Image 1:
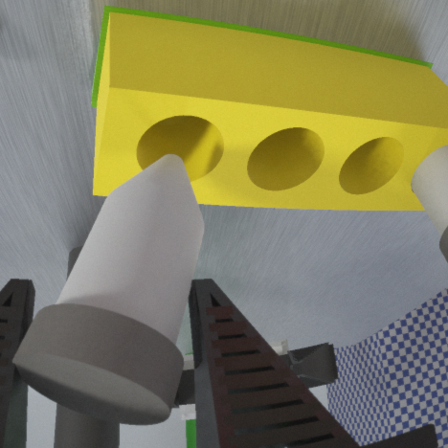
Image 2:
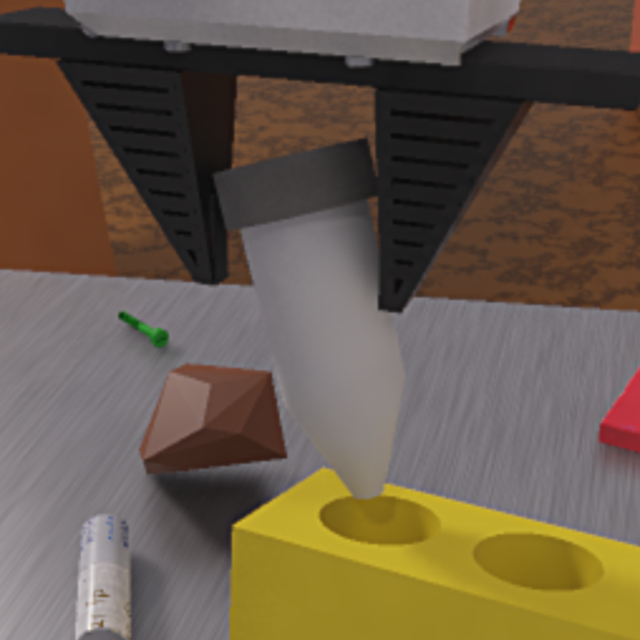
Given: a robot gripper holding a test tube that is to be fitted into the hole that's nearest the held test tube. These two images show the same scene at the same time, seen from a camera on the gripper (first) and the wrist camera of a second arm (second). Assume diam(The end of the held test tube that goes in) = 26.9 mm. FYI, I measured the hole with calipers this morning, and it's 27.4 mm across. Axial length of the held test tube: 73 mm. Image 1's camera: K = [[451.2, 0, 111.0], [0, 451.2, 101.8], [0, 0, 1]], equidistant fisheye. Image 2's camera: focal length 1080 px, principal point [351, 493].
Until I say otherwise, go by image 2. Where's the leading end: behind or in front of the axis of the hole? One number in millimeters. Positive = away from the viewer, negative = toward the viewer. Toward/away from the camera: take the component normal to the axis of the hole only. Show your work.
Image 2: leading end at [368, 493], hole at [380, 518]
Image 1: leading end at [172, 162], hole at [180, 151]
Let g be the gap along the axis, d the offset away from image 2's camera, and s the offset to the right in image 2
s ≈ -3.0 mm
In image 2 it looks 5.2 mm out along the axis: 0.91 g + 0.4 d = 5.2
In image 1 it looks 2.8 mm out along the axis: 0.65 g - 0.76 d - 0.02 s = 2.8
Solving: g = 5.3 mm, d = 0.9 mm
=> +0.9

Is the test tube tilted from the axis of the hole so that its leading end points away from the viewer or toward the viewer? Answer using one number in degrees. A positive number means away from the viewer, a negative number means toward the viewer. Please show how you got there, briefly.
If it were straight, the test tube would be seen about 67° from end-on
It's seen about 73° from end-on
Its tail end leans 73 - 67 = 6° away from the viewer, so its leading end points toward the viewer
=> -6

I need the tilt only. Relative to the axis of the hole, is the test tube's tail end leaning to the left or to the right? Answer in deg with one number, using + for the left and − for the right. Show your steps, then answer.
Leading end at [368, 493]
50 mm back along its center line: [316, 269]
If it were straight, that would be at [388, 267]
The difference has a component of 71.8 px to the left
At about 4.86 px/mm, that's 71.8 / 4.86 = 14.8 mm
Its tail end leans asin(14.8 / 50) = 17° that way, so its leading end points to the right
=> +17
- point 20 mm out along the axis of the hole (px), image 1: [189, 197]
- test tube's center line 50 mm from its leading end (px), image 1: [123, 302]
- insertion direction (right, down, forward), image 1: [0.00, -0.55, 0.84]
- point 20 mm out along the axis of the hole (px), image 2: [387, 434]
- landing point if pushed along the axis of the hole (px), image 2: [366, 515]
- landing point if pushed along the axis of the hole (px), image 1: [170, 151]

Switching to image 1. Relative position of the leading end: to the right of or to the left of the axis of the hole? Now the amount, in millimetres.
left, 3.0 mm

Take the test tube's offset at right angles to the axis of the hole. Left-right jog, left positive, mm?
-3.0 mm
